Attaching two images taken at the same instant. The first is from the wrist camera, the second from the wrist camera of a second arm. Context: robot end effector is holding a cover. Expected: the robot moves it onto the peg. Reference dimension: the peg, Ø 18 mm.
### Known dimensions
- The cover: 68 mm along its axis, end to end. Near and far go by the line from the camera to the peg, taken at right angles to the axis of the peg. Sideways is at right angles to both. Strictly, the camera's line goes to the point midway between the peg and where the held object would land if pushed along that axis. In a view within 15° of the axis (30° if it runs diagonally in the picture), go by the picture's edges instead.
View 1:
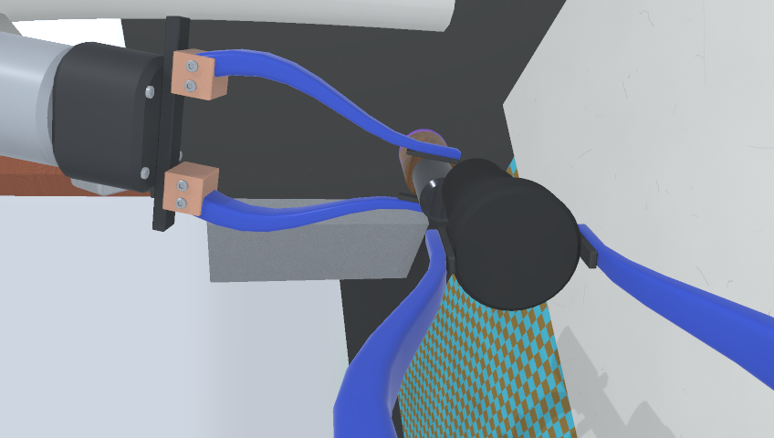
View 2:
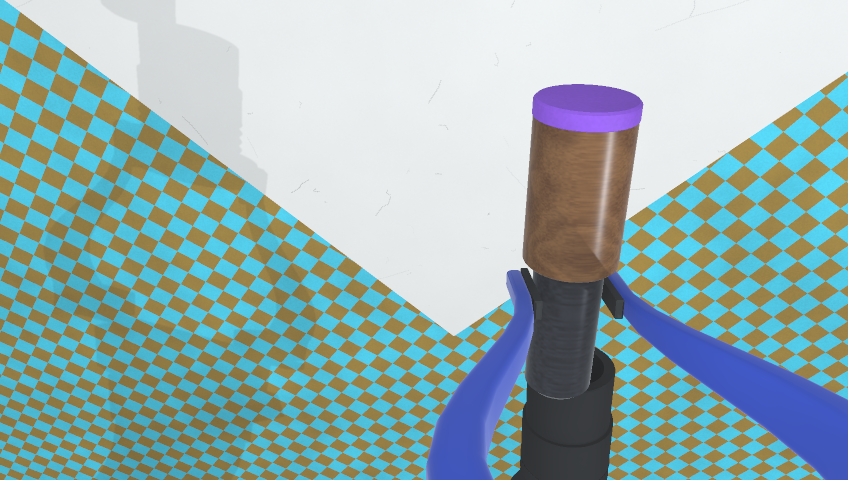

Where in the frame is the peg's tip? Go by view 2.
(556, 383)
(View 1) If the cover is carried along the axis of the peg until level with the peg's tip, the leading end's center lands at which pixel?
(474, 189)
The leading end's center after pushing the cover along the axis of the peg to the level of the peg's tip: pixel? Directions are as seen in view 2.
(571, 359)
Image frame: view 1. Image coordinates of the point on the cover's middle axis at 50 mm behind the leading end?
(503, 232)
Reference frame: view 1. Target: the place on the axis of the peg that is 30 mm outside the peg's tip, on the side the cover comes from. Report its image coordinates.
(454, 228)
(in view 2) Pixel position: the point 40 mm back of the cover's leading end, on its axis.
(563, 465)
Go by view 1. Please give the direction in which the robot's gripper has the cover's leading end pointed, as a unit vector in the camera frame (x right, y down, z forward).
[-0.04, -0.29, 0.96]
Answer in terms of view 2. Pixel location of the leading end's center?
(571, 364)
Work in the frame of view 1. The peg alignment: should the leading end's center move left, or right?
left
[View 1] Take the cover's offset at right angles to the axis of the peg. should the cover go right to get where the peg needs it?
no
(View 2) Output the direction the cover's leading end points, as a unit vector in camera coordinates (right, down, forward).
[-0.03, -0.89, -0.45]
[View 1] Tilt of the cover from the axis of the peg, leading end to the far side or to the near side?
far side
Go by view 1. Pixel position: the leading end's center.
(474, 191)
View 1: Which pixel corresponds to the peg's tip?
(443, 201)
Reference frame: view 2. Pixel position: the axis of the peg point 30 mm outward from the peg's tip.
(547, 462)
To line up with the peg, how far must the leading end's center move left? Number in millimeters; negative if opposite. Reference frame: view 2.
3.6
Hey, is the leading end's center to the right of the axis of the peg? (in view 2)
yes
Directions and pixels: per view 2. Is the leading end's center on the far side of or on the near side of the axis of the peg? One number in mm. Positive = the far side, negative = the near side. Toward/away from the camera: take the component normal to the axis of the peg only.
12.0
